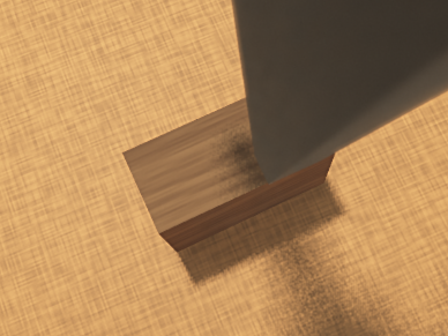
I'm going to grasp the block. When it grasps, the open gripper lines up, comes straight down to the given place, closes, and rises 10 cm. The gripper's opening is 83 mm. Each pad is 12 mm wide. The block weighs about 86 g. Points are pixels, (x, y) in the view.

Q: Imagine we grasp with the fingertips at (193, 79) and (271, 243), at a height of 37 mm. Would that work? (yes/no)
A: yes
